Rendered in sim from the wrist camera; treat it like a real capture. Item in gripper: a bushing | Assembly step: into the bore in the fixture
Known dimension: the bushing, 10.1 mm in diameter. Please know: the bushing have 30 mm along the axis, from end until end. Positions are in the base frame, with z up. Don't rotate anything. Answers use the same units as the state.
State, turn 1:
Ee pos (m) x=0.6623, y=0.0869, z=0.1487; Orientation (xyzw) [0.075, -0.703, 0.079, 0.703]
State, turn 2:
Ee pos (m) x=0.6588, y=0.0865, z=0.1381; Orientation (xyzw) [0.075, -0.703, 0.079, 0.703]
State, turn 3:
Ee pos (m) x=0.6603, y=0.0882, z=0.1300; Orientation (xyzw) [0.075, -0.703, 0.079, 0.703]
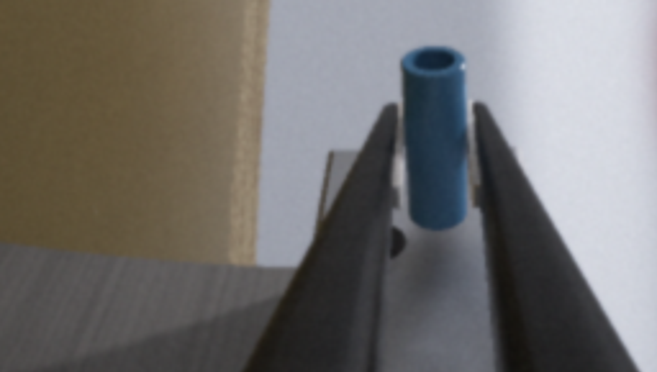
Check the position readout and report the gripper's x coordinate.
0.6603 m
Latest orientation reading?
[0.075, -0.703, 0.079, 0.703]
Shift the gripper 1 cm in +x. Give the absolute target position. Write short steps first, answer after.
Now at x=0.6603, y=0.0882, z=0.1300
Move by x=0.0100, y=0.0000, z=0.0000
x: 0.6603 + 0.0100 = 0.6703
y: 0.0882 + 0.0000 = 0.0882
z: 0.1300 + 0.0000 = 0.1300
Answer: x=0.6703, y=0.0882, z=0.1300
